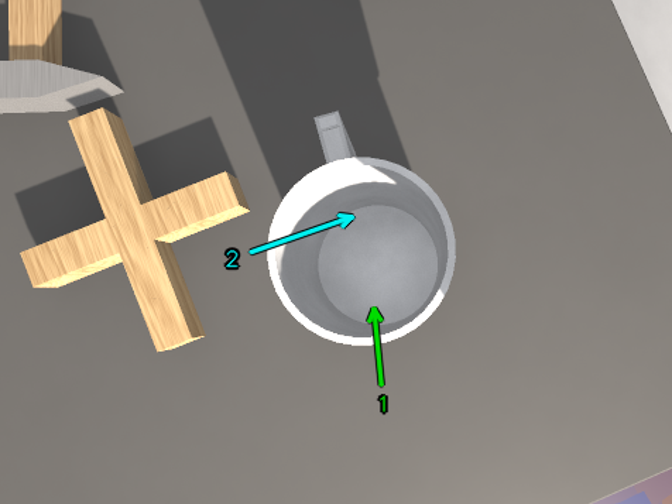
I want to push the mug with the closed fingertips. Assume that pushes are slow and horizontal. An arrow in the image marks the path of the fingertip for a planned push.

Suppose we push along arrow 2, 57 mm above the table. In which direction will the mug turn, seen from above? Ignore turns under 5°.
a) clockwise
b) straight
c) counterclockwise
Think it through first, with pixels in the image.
The push goes from (251, 252) to (351, 217).
In the image, it goes mostly right.
The center of mass is at (369, 250).
The push's line passes above the center of mass.
Pushing right, above the center of mass, turns it clockwise.
Answer: a
